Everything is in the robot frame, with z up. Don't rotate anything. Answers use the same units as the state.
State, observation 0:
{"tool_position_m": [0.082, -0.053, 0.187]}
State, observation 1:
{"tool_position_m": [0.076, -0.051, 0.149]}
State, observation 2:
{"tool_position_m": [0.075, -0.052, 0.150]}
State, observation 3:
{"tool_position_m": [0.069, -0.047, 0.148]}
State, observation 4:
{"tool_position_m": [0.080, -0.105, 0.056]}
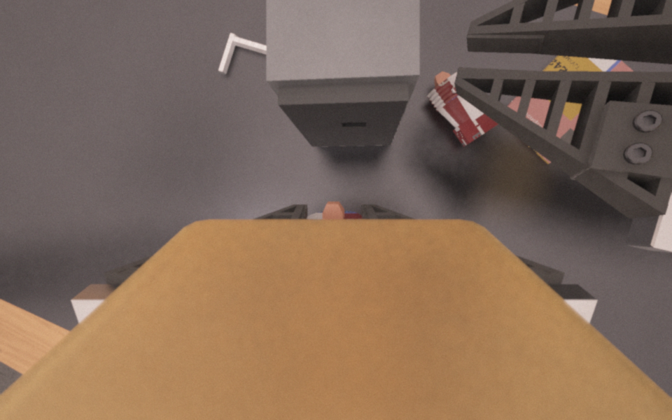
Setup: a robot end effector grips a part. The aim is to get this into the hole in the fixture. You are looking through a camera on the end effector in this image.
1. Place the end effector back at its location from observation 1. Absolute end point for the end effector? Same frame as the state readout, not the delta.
[0.076, -0.051, 0.149]

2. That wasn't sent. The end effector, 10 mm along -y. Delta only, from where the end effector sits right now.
[0.000, -0.010, 0.000]
